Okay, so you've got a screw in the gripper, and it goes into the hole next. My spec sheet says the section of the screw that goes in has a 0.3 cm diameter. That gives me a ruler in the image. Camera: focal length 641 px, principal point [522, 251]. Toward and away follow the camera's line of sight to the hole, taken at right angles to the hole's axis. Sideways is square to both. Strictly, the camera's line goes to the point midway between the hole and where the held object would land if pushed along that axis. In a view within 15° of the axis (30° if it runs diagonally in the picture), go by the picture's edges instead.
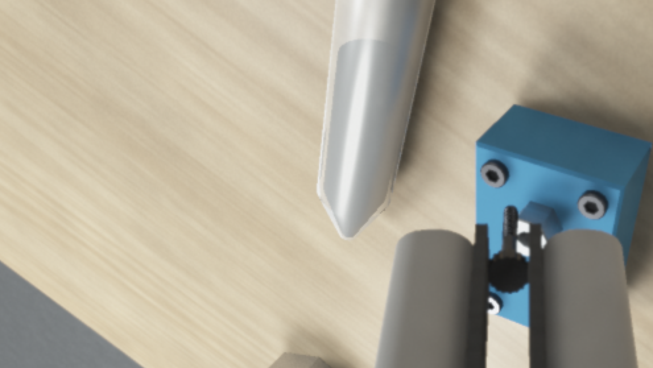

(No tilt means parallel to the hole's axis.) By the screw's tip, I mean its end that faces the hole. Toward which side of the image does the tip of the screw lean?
Left
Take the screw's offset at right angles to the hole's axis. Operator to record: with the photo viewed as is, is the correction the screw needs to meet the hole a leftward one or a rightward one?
Rightward
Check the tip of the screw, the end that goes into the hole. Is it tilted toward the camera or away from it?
Away from it
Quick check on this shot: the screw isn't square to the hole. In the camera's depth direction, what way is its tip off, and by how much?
Away from the camera, 24.2°
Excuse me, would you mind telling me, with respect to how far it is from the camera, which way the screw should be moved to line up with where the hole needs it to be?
Farther from the camera
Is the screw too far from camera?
No
